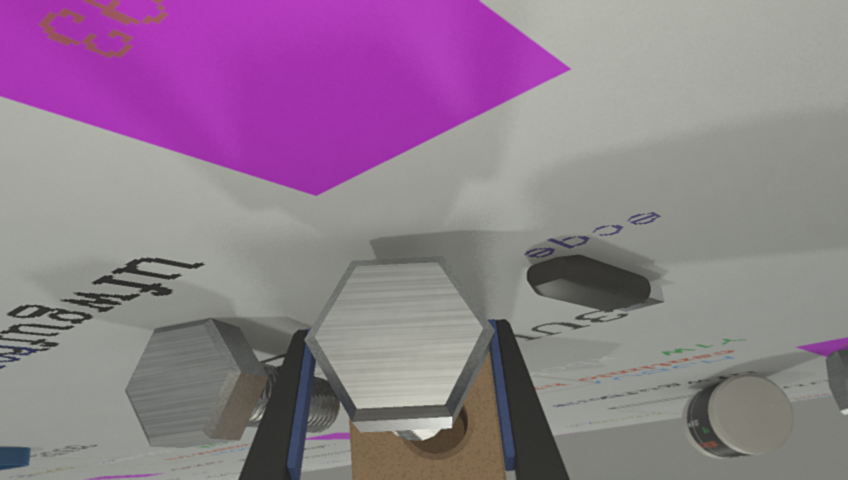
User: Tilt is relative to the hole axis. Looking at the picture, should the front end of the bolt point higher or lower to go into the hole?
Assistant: higher
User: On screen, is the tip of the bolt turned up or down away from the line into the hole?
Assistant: down
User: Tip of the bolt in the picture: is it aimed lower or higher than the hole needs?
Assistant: lower
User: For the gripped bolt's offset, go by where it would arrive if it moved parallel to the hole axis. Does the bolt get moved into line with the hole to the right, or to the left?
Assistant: right
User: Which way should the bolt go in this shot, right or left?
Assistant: It should go right.
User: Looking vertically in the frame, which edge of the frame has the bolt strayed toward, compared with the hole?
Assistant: The top edge
